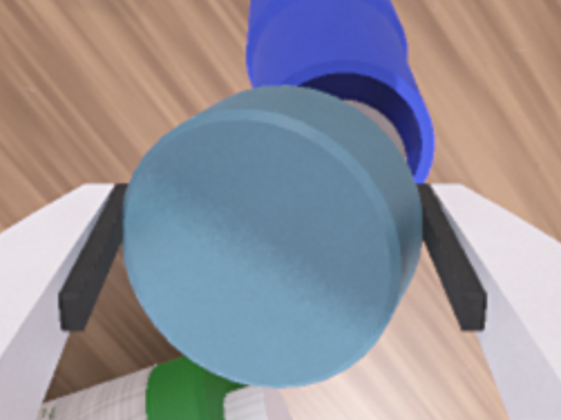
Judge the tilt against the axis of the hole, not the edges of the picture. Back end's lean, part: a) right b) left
b
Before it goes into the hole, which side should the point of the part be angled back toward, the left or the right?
It should be angled back toward the left.
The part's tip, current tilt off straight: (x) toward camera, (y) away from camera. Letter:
y
